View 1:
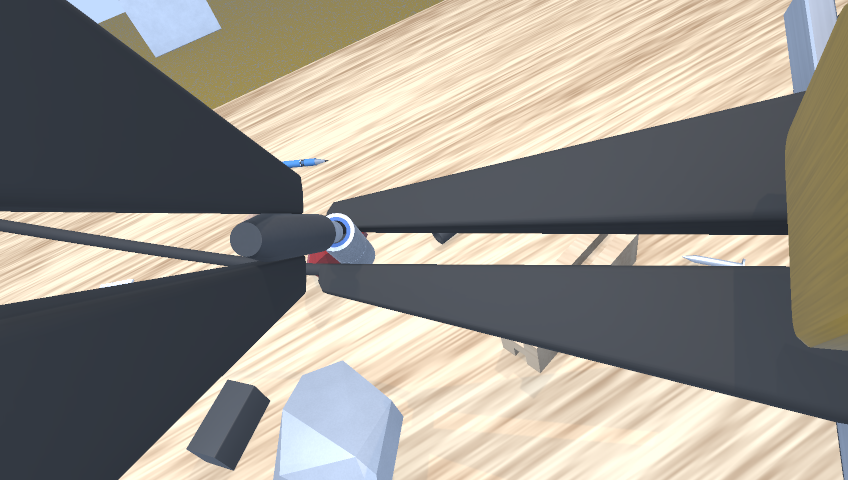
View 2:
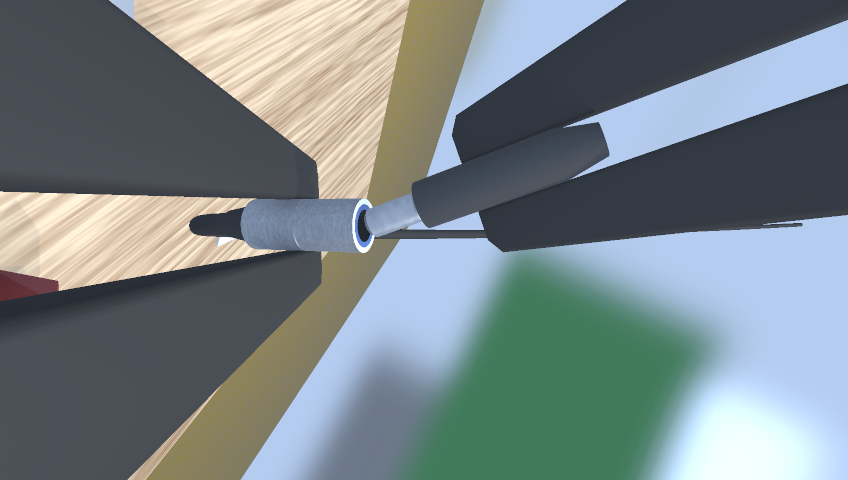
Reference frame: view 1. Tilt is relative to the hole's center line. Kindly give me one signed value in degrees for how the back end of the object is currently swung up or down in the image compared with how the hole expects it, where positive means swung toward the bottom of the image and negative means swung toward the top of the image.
+19°
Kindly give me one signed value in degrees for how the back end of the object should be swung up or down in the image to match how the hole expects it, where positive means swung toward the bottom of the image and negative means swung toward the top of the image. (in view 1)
-19°
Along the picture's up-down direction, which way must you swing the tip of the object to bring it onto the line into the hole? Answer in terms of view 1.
Downward
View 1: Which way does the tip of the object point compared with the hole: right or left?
Right
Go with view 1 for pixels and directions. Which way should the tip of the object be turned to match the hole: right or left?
Left
